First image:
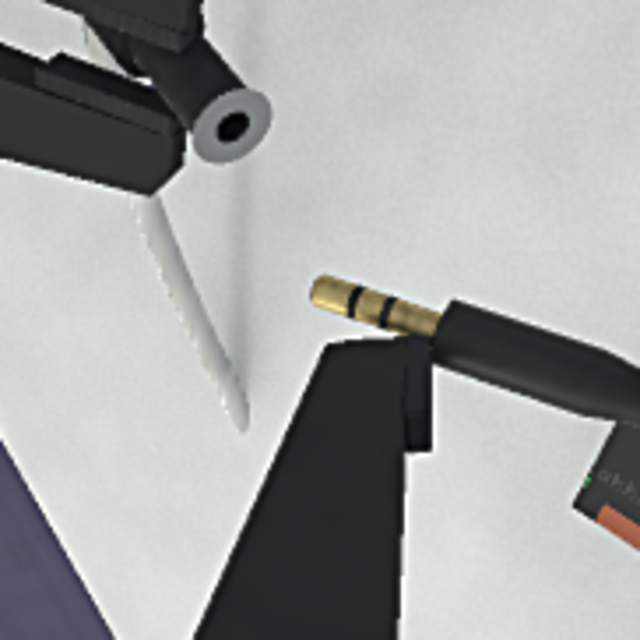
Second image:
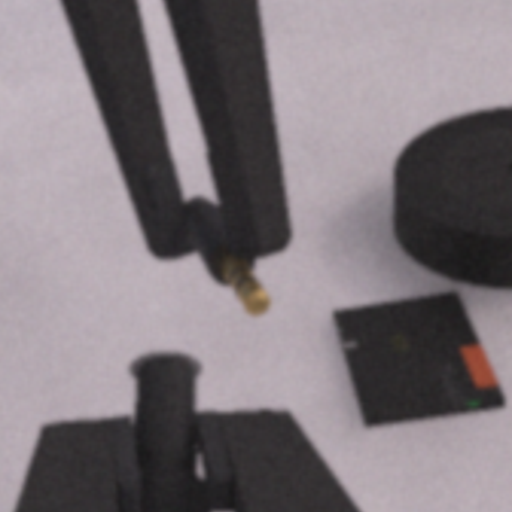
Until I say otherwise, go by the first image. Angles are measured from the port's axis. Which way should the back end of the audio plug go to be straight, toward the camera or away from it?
Toward the camera, by 13°.

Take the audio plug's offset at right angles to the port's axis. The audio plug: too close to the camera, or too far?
Too far

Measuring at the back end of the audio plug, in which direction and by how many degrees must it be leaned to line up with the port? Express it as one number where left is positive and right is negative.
+31°
